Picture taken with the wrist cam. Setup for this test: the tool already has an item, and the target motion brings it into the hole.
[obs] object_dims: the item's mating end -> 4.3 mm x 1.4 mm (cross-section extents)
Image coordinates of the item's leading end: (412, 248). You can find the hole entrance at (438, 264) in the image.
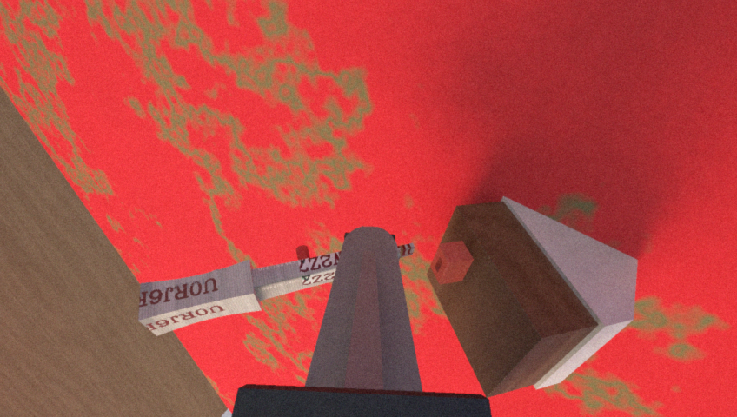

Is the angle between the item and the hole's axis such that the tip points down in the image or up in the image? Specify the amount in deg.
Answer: up, 5.2 deg

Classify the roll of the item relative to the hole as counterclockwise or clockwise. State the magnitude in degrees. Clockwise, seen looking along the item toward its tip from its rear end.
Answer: Unclear from this view: somewhere between 12.0 deg clockwise and 17.0 deg counterclockwise. I'd look again from closer, or from another side.

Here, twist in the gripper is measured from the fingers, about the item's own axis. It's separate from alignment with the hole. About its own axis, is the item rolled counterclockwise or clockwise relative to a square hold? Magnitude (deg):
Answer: Can't tell exactly from this view: probably between 16.0 deg clockwise and 14.0 deg counterclockwise. I'd look again from closer, or from another side.

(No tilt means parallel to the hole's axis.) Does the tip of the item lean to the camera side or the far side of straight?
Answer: It leans to the camera side, by 8.5°.

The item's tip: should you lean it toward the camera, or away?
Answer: away

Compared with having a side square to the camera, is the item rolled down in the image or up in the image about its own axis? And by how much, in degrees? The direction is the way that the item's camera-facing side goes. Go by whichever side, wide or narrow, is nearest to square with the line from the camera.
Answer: Unclear from this view: probably between 37.0 deg up and 7.0 deg up. A closer look or another angle would help.

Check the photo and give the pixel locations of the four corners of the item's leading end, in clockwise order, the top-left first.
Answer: (412, 242), (414, 246), (412, 254), (410, 250)

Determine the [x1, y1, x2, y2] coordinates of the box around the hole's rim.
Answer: [434, 256, 442, 272]

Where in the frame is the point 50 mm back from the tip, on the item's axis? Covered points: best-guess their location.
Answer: (224, 292)

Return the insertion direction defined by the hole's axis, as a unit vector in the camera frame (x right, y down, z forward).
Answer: [0.94, -0.08, 0.32]

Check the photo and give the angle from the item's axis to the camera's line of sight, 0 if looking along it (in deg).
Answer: 73.9 deg

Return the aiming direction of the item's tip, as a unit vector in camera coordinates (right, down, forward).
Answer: [0.96, -0.20, 0.19]

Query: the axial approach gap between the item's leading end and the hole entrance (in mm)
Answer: 7.2 mm

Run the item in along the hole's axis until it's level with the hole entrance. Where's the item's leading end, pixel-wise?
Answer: (436, 245)

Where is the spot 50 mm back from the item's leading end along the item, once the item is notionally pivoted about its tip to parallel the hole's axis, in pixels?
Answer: (217, 274)
